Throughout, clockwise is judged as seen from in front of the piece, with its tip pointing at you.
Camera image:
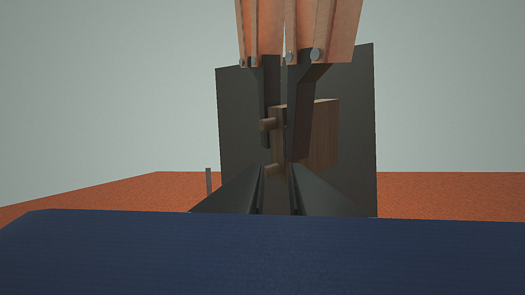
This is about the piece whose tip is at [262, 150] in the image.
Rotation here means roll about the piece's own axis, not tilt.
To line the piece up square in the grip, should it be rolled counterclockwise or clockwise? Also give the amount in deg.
clockwise, 5°
